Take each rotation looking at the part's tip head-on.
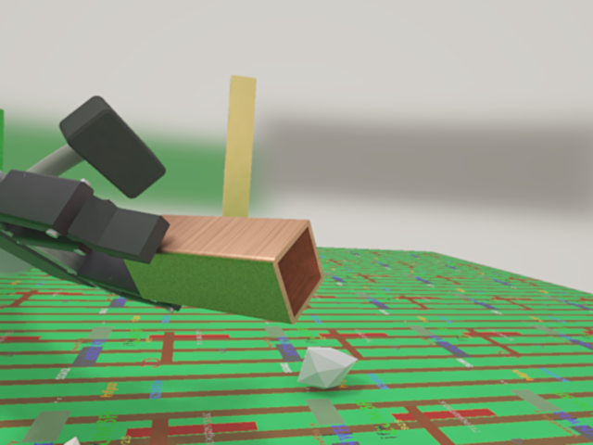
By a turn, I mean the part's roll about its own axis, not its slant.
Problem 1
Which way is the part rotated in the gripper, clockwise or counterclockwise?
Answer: Clockwise
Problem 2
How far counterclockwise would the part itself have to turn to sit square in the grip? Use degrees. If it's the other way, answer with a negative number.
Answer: 27
